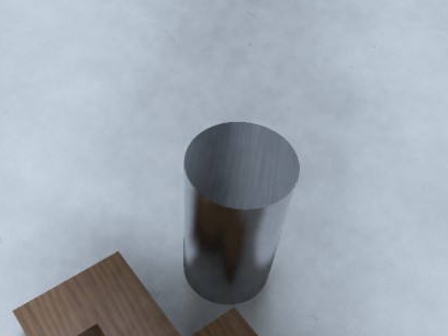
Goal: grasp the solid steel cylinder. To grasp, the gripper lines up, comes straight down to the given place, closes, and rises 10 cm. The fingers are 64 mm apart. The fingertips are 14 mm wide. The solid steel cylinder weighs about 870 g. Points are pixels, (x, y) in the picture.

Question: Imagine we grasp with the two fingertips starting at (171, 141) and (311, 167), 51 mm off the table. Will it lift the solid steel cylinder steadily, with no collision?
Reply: No
